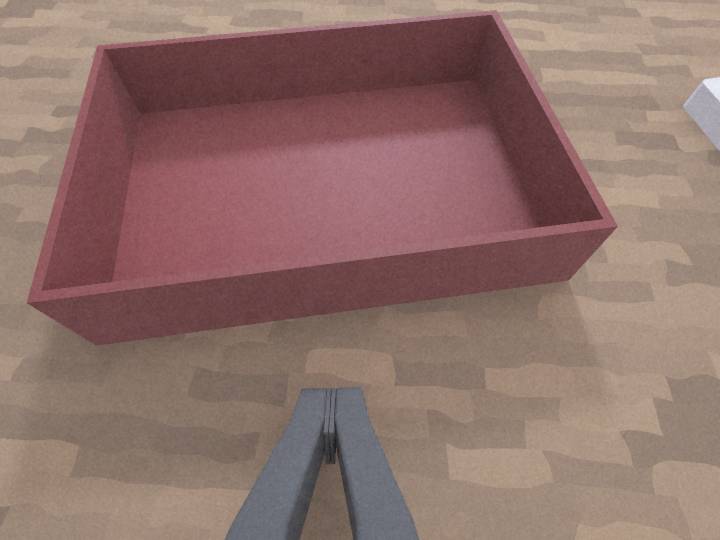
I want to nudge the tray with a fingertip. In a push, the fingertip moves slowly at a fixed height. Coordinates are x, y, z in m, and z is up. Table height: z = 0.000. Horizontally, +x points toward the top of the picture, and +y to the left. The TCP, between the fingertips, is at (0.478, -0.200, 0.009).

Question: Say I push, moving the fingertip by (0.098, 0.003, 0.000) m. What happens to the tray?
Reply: It slides along with almost no turn.

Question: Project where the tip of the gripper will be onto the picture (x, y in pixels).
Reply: (332, 198)

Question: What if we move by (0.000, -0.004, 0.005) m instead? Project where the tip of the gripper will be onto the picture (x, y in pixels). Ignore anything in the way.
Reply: (341, 400)
